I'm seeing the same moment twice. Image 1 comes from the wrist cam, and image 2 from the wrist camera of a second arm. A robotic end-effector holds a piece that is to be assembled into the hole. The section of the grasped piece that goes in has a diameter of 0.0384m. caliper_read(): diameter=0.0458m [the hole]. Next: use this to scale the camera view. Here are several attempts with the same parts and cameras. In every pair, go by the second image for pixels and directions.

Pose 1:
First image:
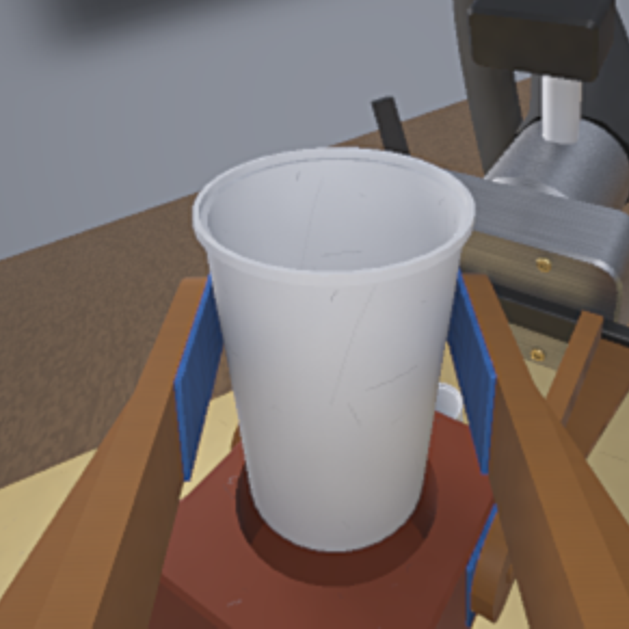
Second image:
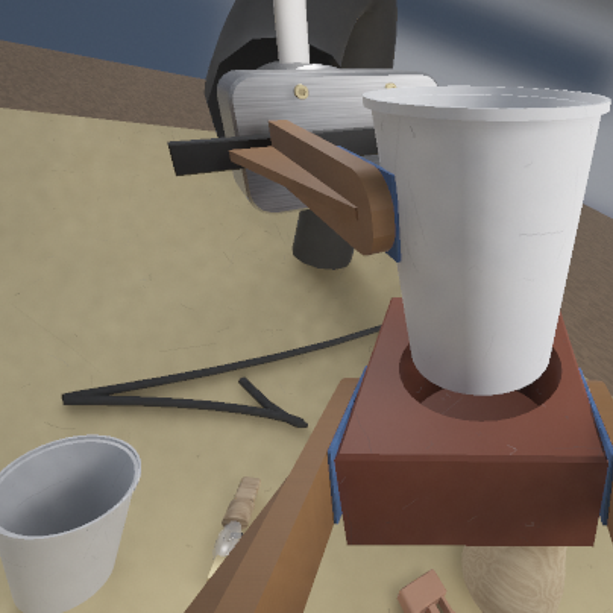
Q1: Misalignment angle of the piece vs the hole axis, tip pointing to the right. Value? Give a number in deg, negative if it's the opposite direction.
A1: 0
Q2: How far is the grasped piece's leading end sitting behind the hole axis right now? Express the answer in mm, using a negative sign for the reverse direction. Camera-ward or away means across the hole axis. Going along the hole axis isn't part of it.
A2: 0.0

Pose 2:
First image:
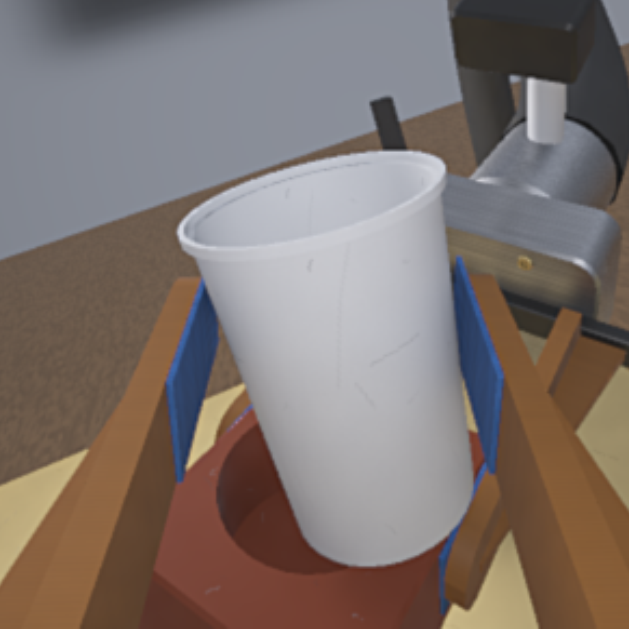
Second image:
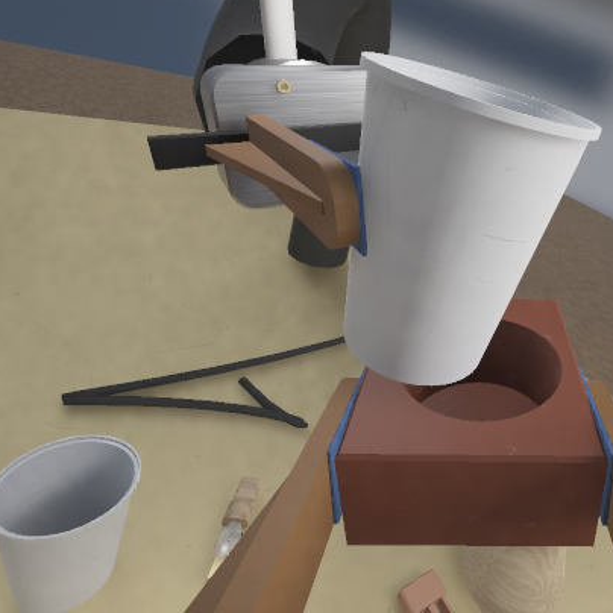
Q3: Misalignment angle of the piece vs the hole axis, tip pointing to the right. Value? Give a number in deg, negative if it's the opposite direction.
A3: -16
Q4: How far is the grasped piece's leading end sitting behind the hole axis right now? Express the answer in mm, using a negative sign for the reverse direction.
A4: +1.4

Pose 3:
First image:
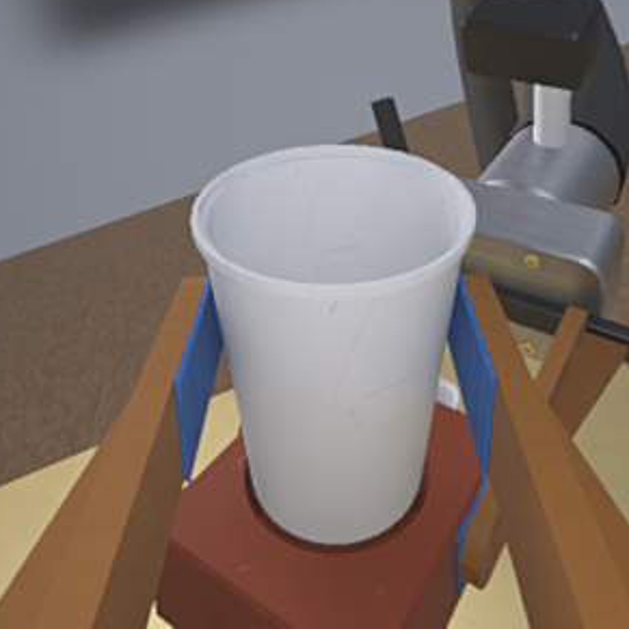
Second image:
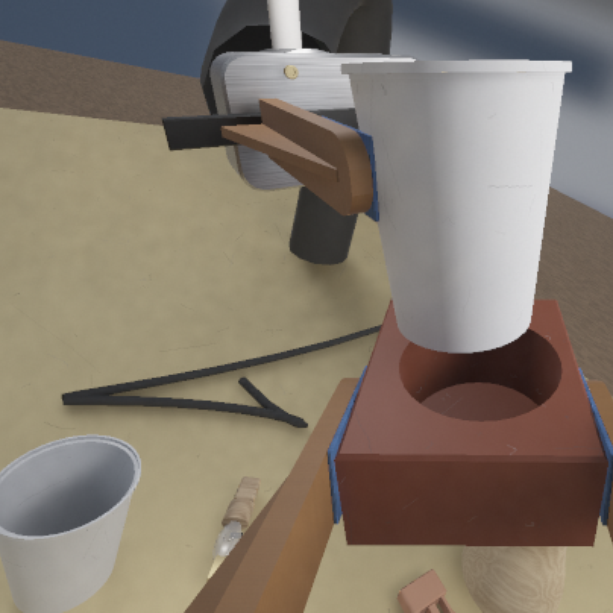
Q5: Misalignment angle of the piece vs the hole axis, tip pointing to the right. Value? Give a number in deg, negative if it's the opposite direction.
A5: +2
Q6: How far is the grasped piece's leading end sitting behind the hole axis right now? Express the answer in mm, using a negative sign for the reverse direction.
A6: +7.3

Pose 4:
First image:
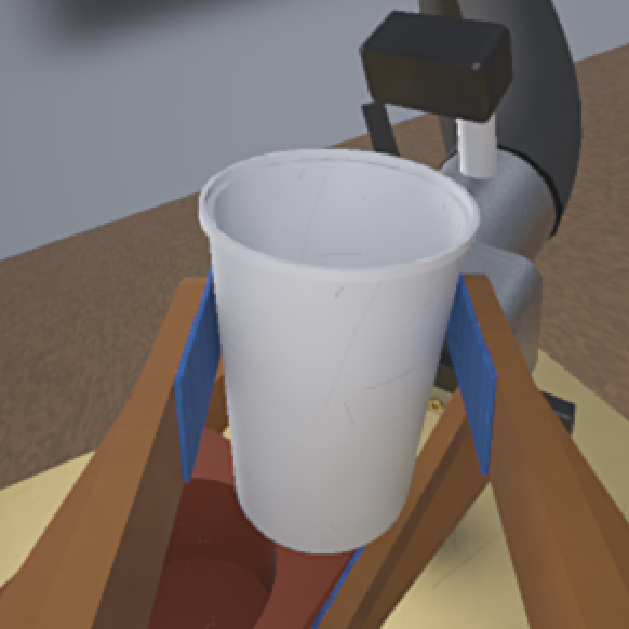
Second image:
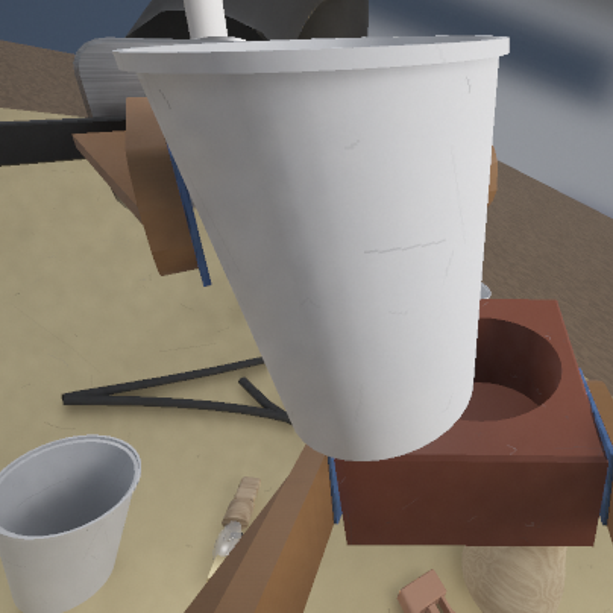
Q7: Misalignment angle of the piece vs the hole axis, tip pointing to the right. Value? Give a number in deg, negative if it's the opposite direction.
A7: +3
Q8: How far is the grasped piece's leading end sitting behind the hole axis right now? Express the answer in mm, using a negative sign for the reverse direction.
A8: -25.0

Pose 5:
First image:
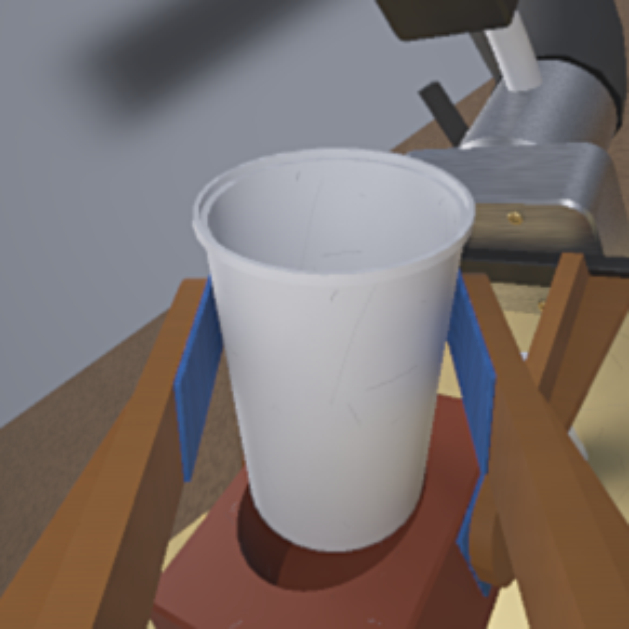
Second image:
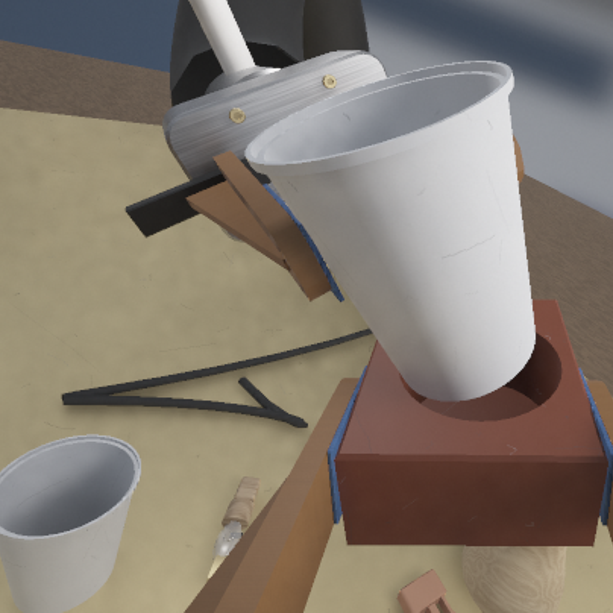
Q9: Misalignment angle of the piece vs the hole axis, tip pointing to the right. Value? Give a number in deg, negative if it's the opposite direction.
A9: +15
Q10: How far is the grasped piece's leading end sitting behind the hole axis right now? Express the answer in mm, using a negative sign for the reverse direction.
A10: -0.7
